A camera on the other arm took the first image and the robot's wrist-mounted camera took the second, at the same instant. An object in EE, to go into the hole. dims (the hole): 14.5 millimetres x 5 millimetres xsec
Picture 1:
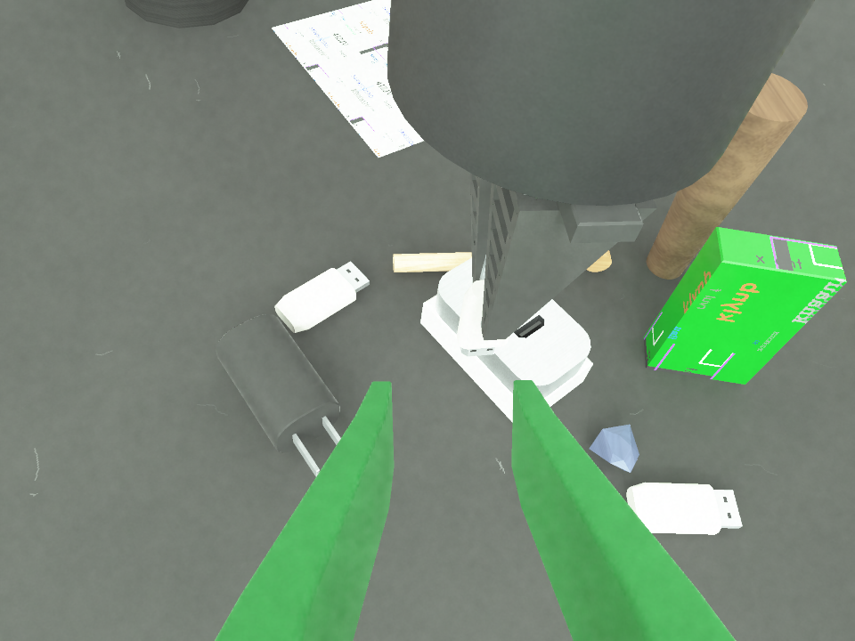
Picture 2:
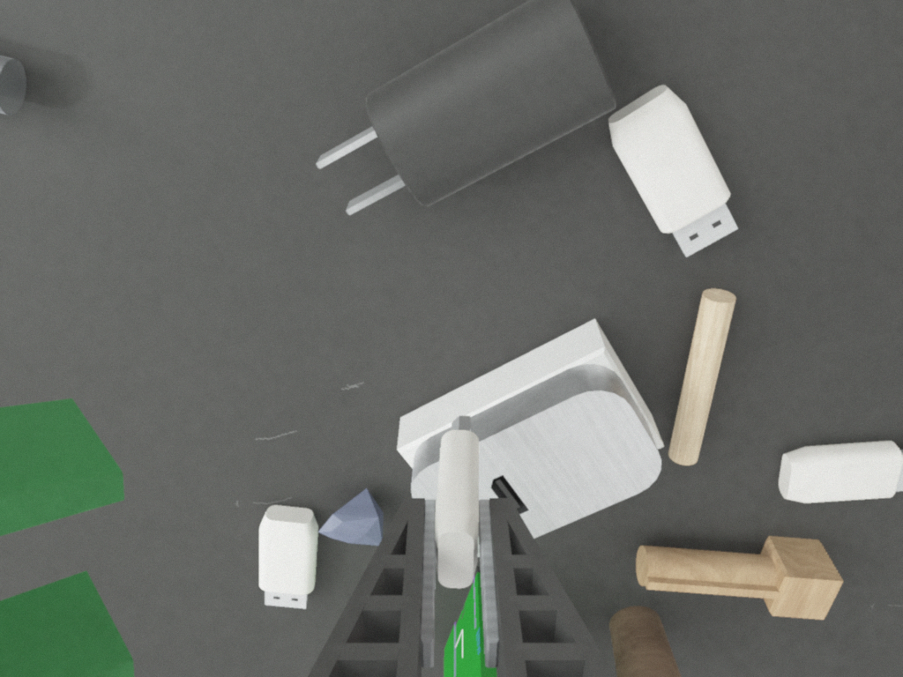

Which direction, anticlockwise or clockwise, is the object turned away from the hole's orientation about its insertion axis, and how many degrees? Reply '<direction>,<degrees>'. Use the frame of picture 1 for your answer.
clockwise,32

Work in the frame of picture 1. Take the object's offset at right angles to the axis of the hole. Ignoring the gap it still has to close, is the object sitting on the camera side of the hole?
Yes

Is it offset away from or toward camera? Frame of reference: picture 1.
Toward

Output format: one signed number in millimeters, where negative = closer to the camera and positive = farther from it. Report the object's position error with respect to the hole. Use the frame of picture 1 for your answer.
-22.5

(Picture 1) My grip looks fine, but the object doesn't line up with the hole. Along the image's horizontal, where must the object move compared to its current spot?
To the right of it.

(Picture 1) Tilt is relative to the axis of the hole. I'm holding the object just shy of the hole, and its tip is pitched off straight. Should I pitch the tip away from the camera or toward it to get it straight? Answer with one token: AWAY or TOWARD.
TOWARD

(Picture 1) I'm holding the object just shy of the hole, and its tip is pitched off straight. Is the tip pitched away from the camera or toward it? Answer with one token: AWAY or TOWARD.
AWAY
